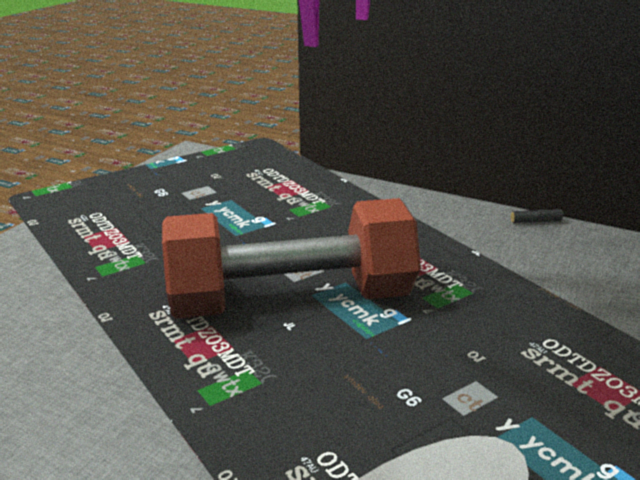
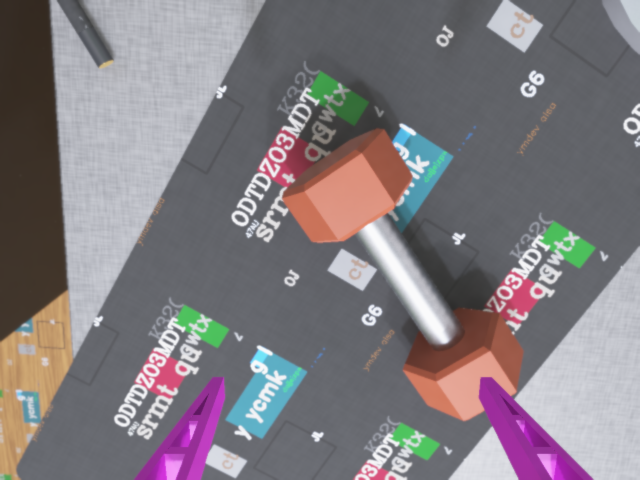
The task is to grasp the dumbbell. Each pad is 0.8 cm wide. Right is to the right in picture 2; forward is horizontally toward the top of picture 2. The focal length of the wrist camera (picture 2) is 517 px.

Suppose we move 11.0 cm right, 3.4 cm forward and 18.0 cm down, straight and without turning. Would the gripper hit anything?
No.

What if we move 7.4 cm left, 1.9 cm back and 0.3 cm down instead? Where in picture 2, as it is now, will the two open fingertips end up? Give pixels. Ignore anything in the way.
(13, 431) and (256, 431)

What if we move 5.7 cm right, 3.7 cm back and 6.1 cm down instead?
(376, 385) and (558, 385)

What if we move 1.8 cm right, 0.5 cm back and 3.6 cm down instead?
(286, 349) and (496, 349)
